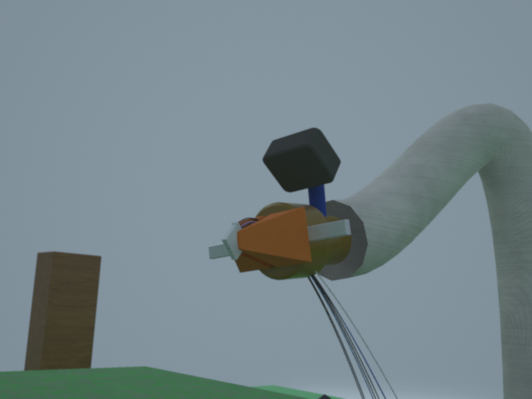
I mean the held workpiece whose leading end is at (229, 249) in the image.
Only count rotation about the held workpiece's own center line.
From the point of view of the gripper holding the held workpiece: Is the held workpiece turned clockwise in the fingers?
no
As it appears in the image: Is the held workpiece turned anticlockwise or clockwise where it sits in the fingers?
clockwise
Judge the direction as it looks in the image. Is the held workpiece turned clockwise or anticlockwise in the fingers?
clockwise
